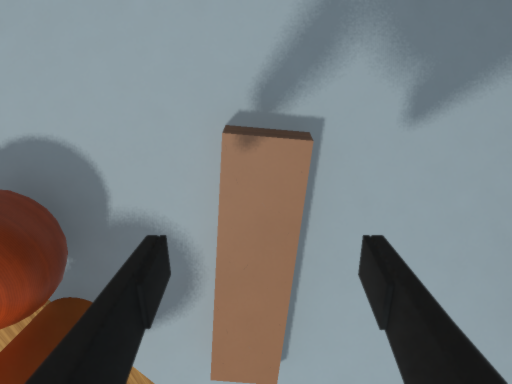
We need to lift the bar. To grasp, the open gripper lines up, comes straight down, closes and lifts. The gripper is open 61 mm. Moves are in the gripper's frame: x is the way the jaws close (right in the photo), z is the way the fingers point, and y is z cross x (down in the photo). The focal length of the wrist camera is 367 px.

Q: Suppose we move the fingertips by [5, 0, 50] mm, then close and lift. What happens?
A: The fingers miss it, and close on air.
